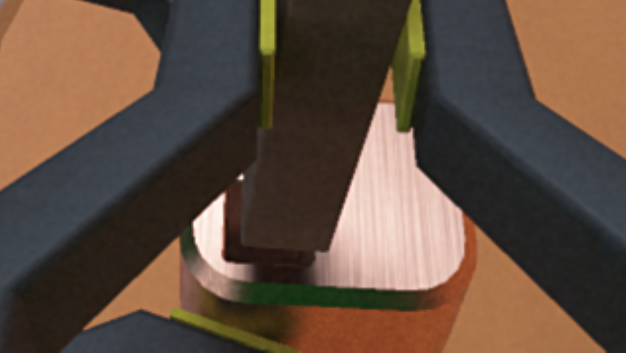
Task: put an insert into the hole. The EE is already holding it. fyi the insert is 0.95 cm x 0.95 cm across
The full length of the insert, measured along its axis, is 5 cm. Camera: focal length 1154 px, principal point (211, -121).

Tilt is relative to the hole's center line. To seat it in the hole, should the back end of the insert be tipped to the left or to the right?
left

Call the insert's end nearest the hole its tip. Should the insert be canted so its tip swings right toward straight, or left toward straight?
Right

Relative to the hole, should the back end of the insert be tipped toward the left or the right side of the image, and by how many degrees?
Toward the left side, 4 degrees

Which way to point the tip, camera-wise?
Toward the camera.

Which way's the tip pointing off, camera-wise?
Away from the camera.

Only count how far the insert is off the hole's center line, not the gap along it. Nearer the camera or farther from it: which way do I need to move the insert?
Farther from it.

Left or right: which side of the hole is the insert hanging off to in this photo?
right

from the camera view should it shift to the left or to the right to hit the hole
to the left

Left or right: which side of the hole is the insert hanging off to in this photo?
right
